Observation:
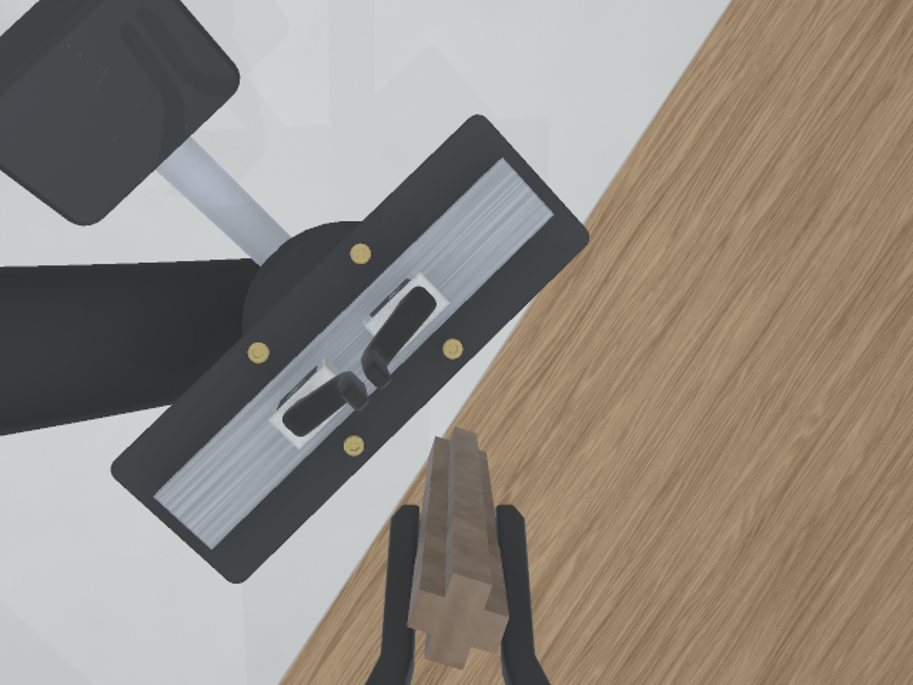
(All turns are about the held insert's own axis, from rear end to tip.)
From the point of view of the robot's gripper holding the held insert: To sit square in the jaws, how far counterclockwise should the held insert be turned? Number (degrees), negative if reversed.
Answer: 18

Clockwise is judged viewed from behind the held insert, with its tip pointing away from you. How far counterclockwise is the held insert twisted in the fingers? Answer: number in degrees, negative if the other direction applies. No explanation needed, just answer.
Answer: -18
